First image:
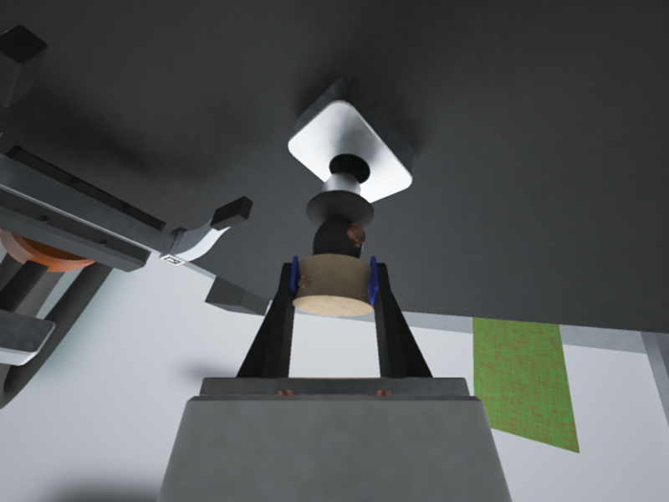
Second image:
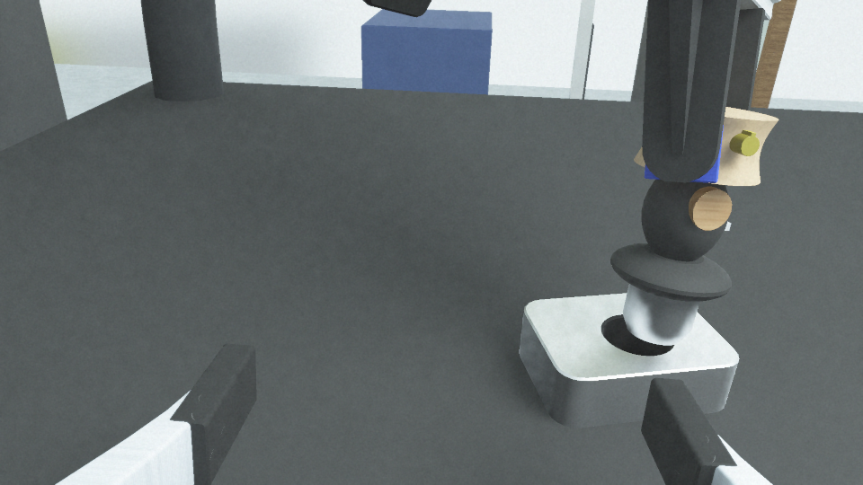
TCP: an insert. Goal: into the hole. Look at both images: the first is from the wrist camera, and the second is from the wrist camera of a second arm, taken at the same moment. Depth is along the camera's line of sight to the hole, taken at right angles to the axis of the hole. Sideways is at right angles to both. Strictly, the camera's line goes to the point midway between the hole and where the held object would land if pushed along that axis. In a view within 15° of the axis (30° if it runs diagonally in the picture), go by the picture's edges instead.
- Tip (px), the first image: (342, 182)
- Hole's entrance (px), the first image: (349, 170)
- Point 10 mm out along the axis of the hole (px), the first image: (346, 183)
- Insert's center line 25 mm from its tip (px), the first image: (339, 216)
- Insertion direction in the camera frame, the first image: [0.23, -0.87, 0.43]
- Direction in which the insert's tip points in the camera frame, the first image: [0.08, -0.89, 0.44]
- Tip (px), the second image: (653, 332)
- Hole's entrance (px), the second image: (637, 334)
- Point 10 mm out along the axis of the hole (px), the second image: (642, 311)
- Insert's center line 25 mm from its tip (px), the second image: (670, 266)
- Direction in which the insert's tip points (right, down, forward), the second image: [-0.11, 0.94, 0.33]
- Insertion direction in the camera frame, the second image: [-0.03, 0.89, 0.45]
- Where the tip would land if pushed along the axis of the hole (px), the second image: (651, 344)
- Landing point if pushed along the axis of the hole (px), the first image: (344, 176)

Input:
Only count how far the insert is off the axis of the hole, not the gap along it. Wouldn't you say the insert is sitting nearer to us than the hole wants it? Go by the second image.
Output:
Yes

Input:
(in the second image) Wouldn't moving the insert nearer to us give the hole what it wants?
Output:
No

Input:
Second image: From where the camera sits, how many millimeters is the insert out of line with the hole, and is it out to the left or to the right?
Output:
5.2 mm, to the right

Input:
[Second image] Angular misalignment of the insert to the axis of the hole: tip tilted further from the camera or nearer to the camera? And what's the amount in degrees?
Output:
8.5 deg nearer

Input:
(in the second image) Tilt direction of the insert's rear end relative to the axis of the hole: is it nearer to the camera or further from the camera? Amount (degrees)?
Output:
8.5 deg further

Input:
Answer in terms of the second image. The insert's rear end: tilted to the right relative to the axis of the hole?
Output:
Yes

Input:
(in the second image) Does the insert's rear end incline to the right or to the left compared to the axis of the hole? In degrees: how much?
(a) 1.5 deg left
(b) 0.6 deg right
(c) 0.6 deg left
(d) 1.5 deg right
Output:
d

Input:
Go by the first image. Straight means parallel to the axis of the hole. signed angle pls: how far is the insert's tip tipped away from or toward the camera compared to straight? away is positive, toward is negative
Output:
+1.6°
